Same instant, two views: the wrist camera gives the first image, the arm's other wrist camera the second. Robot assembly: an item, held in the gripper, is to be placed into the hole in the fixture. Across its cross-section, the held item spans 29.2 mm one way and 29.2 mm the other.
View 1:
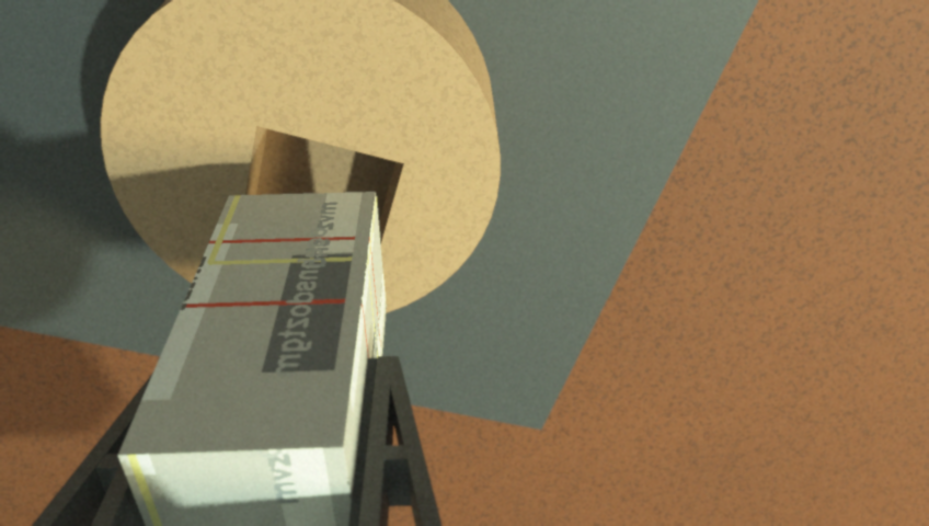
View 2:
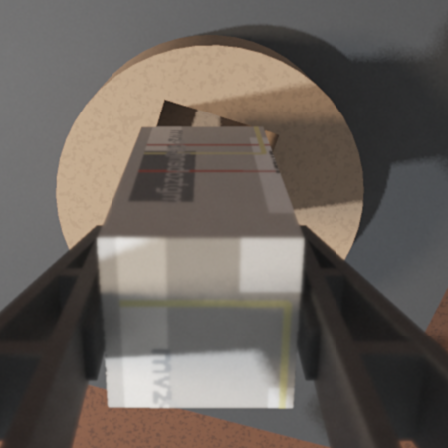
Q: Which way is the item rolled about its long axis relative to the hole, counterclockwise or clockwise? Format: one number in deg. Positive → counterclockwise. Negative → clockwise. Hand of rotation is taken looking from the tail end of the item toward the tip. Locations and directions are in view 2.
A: +18

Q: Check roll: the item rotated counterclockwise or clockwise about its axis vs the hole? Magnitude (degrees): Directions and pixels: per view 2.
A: 18 deg counterclockwise

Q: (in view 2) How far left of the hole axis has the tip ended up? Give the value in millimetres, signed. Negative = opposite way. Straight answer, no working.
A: +0.5

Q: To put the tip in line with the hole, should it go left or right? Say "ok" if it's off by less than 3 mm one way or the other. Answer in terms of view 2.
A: ok

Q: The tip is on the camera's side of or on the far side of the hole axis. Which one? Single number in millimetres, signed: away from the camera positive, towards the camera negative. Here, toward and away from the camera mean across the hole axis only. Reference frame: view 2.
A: -1.9

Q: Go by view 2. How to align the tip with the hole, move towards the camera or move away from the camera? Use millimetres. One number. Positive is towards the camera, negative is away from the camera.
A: -1.9

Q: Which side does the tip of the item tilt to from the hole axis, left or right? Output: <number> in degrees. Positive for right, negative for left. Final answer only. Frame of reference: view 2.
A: 0
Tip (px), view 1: (311, 253)
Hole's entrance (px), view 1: (317, 206)
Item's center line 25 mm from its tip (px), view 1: (294, 329)
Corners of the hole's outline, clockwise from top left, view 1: (256, 125), (404, 163), (371, 277), (236, 247)
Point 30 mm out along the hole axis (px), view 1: (298, 286)
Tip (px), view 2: (202, 184)
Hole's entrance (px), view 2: (204, 172)
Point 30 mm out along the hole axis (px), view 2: (204, 211)
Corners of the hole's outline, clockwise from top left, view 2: (164, 99), (279, 135), (240, 239), (132, 208)
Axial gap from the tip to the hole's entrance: 16.0 mm
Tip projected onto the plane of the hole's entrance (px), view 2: (202, 165)
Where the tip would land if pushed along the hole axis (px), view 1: (321, 213)
